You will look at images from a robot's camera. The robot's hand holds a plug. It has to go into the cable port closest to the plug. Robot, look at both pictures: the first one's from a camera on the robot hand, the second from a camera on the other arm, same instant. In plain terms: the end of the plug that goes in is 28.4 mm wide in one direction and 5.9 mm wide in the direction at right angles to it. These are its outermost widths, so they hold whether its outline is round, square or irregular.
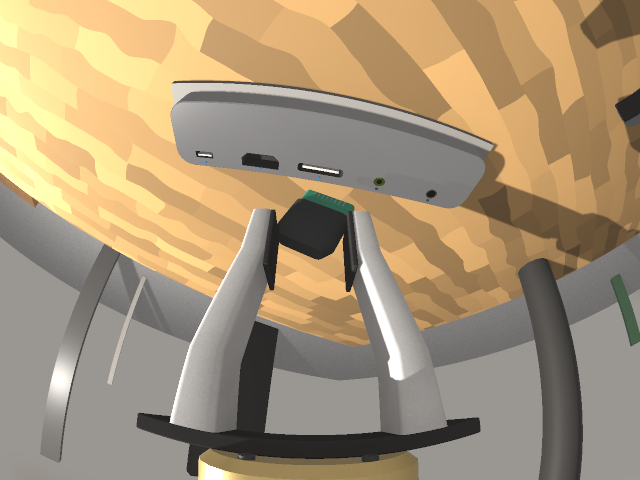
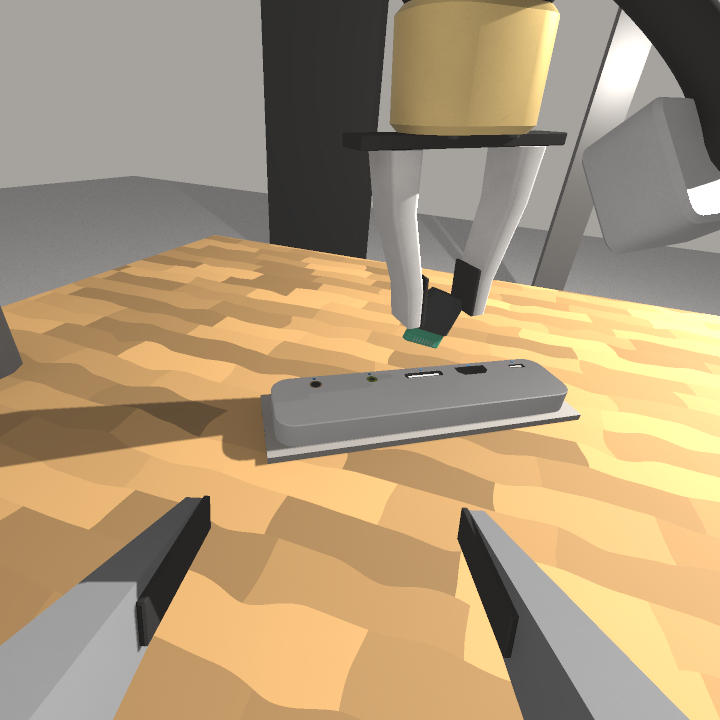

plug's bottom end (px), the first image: (330, 200)
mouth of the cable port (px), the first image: (320, 170)
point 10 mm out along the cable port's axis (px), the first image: (319, 180)
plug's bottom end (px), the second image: (419, 342)
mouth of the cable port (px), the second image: (424, 374)
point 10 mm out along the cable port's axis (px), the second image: (426, 362)
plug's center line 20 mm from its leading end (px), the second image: (434, 316)
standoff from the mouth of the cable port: 26 mm
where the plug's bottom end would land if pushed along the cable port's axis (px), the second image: (414, 375)
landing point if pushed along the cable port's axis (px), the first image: (332, 172)

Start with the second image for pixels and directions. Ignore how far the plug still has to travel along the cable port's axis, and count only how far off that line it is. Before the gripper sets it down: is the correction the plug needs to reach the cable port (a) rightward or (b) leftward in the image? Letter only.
a

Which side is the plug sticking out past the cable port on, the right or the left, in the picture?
left

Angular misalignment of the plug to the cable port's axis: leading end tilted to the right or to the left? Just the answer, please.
left

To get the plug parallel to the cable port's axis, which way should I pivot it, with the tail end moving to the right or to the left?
left

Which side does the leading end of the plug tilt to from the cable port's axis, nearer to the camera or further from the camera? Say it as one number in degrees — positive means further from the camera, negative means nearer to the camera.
-11

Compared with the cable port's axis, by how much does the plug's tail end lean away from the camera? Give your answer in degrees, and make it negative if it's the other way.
11

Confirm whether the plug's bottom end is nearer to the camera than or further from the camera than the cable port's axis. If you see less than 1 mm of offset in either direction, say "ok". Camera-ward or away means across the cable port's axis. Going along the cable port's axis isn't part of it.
nearer

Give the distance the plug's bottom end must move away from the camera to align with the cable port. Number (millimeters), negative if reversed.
4

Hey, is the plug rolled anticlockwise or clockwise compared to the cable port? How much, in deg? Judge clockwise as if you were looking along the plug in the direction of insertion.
7° anticlockwise

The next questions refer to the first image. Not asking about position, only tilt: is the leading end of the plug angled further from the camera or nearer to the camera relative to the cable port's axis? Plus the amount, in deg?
2° further

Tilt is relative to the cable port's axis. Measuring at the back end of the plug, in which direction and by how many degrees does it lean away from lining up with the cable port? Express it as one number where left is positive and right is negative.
+21°
